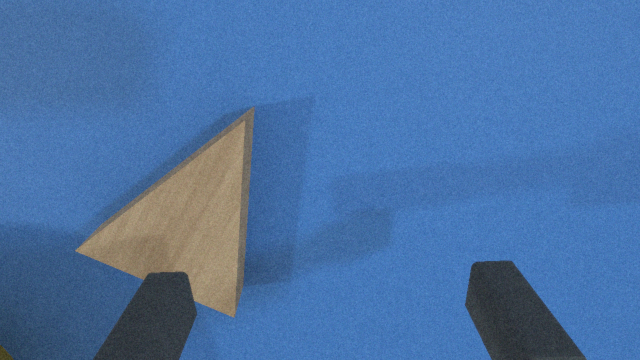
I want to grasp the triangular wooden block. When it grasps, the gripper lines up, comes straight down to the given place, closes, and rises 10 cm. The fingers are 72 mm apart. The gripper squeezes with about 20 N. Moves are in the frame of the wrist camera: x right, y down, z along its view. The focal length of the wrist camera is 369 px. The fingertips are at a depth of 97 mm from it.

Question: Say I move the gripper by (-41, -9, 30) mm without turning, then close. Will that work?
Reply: No

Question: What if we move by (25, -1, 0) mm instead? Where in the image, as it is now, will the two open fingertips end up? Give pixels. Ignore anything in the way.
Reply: (286, 291) and (561, 282)

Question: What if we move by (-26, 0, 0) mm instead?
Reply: (93, 294) and (366, 285)

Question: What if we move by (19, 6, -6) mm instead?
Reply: (263, 325) and (556, 316)

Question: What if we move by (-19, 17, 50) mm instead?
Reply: (189, 298) and (369, 292)
